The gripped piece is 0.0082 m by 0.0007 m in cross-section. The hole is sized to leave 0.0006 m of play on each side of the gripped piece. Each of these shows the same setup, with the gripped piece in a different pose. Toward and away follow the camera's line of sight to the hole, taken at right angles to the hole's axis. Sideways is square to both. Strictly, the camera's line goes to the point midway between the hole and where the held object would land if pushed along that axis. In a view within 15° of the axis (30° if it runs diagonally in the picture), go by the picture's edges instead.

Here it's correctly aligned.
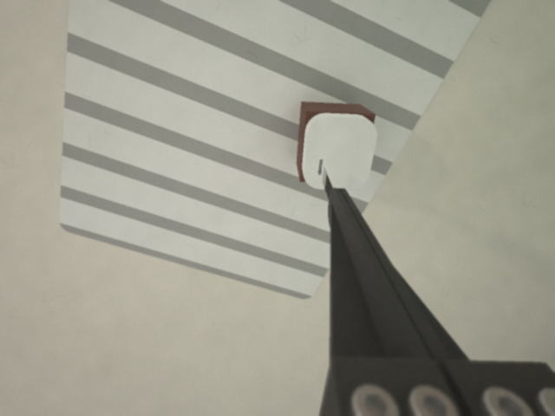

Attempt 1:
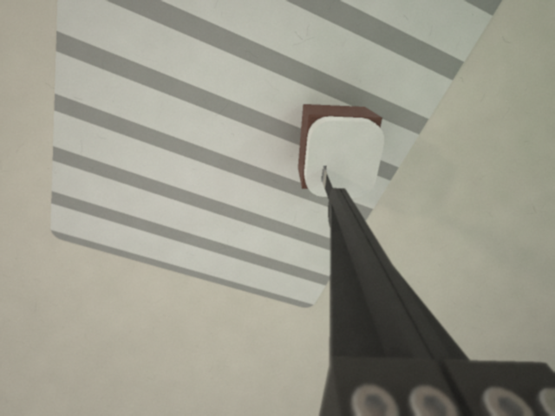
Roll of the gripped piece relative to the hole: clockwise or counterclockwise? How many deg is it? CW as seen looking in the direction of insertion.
0°

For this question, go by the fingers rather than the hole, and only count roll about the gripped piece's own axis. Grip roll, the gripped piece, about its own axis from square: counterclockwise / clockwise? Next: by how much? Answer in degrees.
0°

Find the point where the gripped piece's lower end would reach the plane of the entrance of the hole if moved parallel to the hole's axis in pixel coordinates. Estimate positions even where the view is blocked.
(323, 174)

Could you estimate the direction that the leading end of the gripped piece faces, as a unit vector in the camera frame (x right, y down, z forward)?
[-0.01, -0.47, 0.88]

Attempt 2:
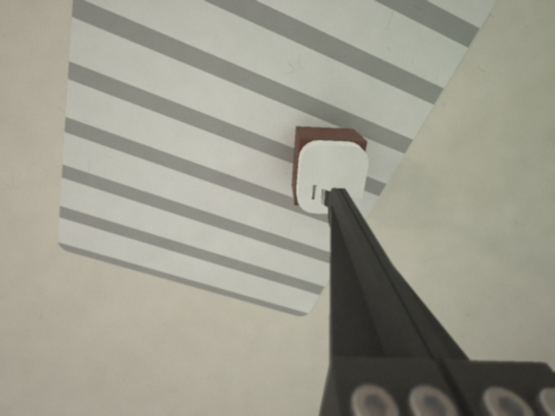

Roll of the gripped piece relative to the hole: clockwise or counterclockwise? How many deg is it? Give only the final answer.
0°

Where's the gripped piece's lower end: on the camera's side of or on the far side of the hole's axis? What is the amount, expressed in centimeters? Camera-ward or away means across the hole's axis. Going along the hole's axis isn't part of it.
Camera's side, 0.14 cm

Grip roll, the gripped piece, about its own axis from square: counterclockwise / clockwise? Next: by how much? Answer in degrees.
0°

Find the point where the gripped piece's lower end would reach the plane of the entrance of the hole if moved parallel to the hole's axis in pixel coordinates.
(319, 188)

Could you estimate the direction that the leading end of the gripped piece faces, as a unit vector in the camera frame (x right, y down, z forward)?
[-0.01, -0.12, 0.99]

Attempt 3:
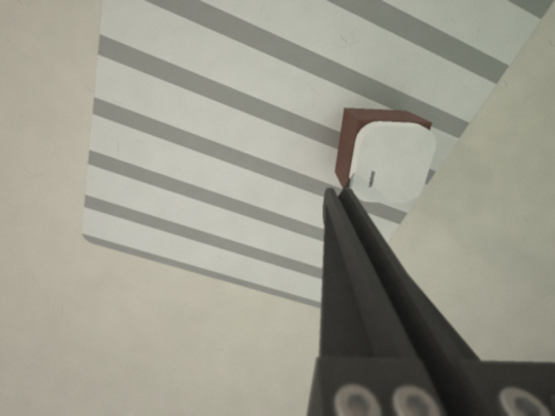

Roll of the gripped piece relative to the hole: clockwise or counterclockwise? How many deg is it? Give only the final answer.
0°

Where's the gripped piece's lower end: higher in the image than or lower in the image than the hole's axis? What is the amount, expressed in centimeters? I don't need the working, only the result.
Lower, 0.01 cm

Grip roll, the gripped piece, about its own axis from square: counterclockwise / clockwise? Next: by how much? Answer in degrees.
0°

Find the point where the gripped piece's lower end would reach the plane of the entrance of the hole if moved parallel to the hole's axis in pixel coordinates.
(352, 179)

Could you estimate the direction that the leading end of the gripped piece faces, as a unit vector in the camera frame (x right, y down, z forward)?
[0.41, -0.38, 0.83]

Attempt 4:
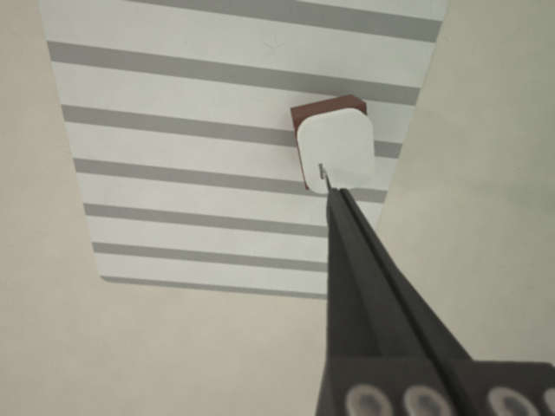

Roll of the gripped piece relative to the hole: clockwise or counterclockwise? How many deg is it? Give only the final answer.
Clockwise, 3°

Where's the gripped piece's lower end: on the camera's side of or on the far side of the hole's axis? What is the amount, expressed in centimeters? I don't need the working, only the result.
Far side, 0.10 cm

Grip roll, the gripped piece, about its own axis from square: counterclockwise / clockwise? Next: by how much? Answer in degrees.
Counterclockwise, 12°

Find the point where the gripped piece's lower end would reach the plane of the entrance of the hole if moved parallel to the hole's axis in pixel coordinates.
(324, 172)

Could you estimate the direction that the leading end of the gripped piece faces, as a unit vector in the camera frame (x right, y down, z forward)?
[0.02, -0.47, 0.88]

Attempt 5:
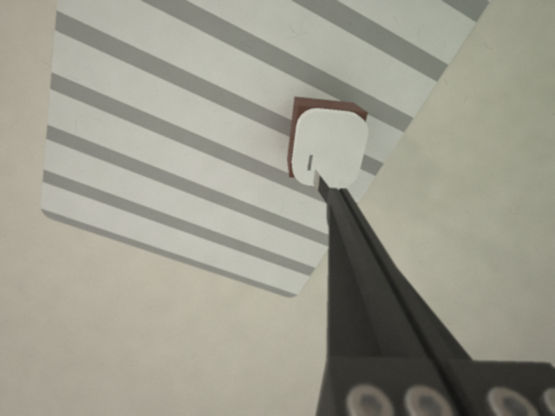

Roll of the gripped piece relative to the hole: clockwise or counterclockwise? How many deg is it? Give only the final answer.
Counterclockwise, 2°

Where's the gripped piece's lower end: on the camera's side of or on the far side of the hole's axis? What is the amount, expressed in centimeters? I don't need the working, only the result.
Far side, 0.40 cm

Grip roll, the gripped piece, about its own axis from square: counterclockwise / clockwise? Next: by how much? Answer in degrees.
Clockwise, 1°

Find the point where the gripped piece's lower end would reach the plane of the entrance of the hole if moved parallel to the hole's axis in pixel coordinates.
(312, 169)

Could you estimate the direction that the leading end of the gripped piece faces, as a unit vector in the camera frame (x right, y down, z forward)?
[-0.14, -0.44, 0.89]

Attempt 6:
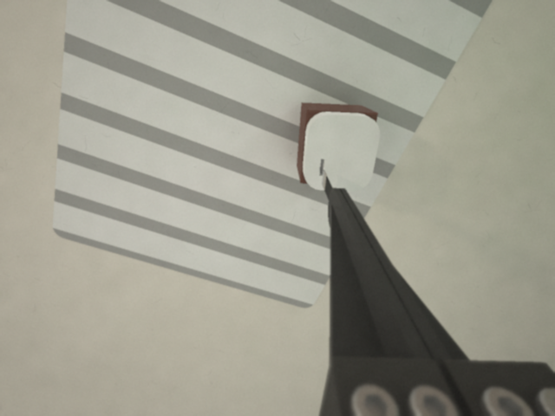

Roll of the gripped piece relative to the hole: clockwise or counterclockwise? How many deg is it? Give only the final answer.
0°

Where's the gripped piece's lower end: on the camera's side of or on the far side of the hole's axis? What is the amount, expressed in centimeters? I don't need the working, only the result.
Far side, 0.29 cm

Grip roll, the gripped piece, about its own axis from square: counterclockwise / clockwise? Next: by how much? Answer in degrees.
0°

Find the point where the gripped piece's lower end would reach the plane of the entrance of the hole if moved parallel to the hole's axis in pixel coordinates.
(321, 173)

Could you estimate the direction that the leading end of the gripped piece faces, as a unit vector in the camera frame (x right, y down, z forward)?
[-0.01, -0.44, 0.90]

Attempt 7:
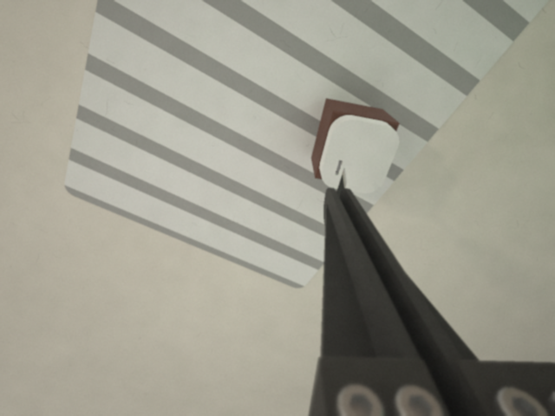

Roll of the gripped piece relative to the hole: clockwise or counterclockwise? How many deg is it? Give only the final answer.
Counterclockwise, 24°

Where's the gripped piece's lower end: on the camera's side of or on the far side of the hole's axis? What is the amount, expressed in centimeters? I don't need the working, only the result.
Camera's side, 0.21 cm

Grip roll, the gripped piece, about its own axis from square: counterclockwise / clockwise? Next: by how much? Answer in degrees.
Counterclockwise, 16°

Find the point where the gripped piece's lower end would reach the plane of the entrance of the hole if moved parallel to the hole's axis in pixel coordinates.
(340, 163)

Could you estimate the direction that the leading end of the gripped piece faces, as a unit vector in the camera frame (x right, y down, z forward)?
[0.30, -0.46, 0.84]
